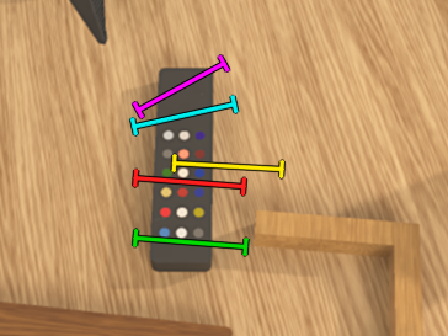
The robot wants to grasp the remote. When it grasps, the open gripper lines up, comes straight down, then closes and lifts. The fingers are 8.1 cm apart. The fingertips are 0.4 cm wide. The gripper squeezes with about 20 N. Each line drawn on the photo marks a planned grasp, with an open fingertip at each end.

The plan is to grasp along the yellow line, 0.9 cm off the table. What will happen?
A finger hits the remote on the way in.
